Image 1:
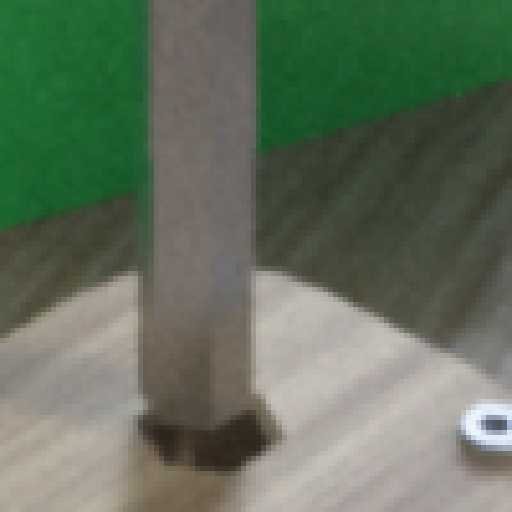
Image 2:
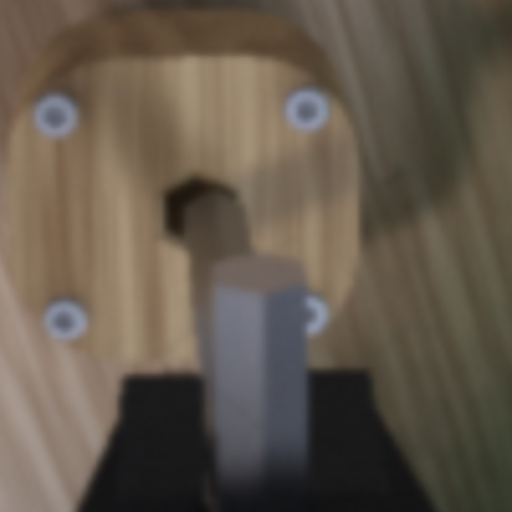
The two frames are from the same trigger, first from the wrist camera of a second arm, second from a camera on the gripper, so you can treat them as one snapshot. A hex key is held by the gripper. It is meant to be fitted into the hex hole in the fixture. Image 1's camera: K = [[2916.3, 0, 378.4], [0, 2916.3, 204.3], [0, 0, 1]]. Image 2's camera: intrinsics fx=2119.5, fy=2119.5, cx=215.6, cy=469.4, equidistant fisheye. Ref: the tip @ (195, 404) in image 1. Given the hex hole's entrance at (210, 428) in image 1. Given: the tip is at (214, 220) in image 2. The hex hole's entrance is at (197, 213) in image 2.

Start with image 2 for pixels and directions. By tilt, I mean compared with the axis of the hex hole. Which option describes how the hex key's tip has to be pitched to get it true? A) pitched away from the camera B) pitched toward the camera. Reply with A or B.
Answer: A
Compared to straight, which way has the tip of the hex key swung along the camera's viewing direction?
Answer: Toward the camera
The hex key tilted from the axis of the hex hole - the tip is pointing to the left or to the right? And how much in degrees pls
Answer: 1.5° left
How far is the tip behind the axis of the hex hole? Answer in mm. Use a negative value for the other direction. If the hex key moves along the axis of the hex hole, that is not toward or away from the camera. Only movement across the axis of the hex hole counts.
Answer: 0.6
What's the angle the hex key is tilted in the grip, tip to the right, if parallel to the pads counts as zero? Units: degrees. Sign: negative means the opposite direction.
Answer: -1.5
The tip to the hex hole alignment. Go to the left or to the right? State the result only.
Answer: left
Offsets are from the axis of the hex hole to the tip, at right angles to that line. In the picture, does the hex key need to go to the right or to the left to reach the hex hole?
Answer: It needs to go to the left.
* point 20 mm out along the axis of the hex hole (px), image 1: (210, 164)
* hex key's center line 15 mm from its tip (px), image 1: (194, 203)
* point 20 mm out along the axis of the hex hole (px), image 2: (200, 285)
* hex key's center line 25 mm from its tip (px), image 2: (227, 320)
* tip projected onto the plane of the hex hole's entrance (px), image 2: (214, 218)
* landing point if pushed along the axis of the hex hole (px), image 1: (195, 414)
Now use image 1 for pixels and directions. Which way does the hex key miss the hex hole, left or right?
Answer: left
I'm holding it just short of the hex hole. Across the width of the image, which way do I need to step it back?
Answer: To the right.
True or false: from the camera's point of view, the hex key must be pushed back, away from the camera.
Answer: False
